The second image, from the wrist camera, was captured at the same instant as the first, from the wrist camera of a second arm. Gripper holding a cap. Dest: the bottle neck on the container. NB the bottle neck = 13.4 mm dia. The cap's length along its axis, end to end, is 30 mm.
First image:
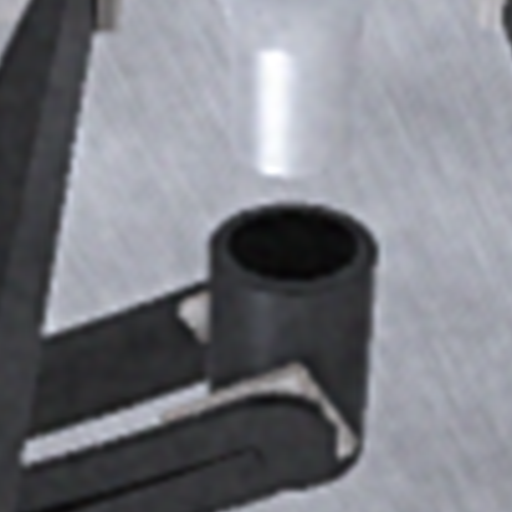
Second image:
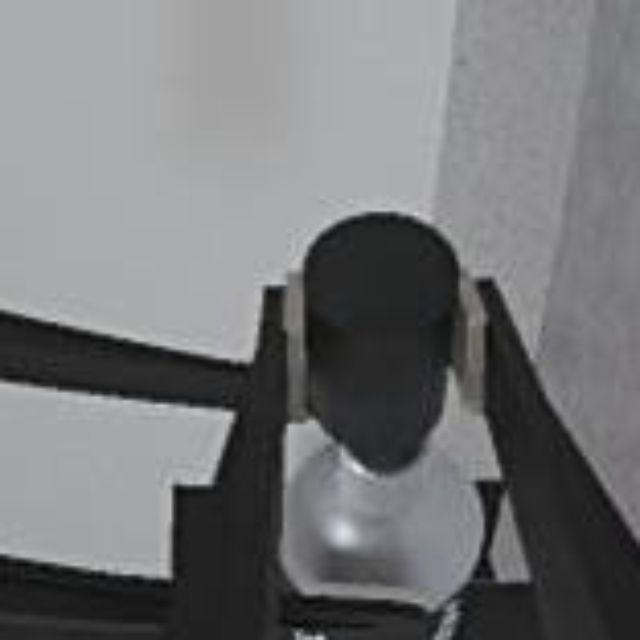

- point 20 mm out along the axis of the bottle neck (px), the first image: (289, 293)
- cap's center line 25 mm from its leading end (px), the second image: (380, 294)
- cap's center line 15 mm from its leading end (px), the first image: (289, 350)
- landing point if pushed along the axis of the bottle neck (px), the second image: (376, 437)
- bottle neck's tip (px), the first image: (293, 145)
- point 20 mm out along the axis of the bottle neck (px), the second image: (392, 368)
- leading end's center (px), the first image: (292, 244)

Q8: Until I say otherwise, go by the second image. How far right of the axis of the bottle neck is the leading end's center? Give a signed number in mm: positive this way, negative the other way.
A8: -1.5
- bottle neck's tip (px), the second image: (386, 438)
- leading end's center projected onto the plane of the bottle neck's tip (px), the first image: (295, 152)
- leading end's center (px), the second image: (378, 397)

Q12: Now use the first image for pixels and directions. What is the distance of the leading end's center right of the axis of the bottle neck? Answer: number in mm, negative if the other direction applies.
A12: 0.2

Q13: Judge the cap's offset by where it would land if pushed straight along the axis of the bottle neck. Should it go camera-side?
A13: No.

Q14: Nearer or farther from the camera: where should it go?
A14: farther
